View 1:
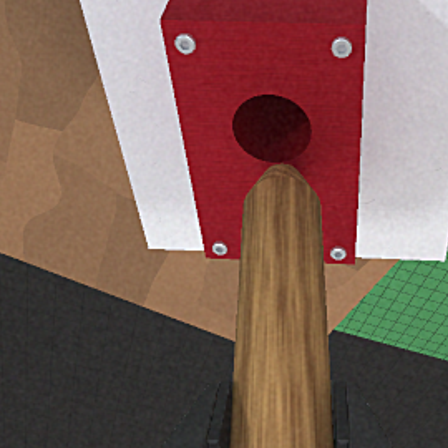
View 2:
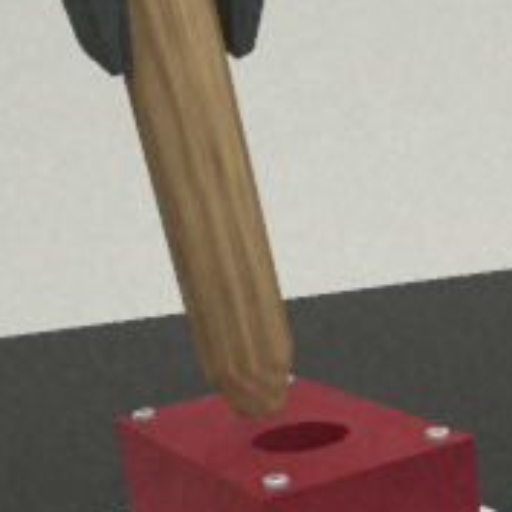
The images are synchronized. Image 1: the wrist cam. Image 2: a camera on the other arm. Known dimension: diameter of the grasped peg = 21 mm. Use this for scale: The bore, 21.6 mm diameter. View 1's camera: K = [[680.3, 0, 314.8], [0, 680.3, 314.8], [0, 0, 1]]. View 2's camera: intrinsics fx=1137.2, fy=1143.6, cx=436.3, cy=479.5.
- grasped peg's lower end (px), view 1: (282, 179)
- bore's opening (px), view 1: (271, 130)
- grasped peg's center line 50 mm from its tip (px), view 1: (282, 314)
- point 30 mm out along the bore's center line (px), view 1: (257, 202)
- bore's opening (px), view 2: (300, 436)
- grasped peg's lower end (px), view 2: (259, 410)
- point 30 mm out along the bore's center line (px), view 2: (282, 299)
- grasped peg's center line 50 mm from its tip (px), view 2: (204, 185)
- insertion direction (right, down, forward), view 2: [0.09, 0.94, 0.34]
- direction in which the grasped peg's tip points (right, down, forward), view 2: [0.17, 0.90, 0.39]
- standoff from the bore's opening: 4 mm
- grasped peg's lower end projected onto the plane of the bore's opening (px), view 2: (262, 427)
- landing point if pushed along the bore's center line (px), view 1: (283, 170)
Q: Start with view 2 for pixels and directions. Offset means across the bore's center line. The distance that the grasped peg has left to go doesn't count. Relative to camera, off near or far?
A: Far
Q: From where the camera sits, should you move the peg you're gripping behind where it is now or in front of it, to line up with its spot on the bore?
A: In front
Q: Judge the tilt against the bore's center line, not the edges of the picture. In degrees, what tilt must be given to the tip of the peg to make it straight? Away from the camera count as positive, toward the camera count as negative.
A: -3°
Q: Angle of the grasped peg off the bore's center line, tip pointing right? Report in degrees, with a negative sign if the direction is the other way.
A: 5
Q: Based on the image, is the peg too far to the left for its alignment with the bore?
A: Yes
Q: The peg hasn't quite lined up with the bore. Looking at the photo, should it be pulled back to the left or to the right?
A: It should be pulled back to the right.
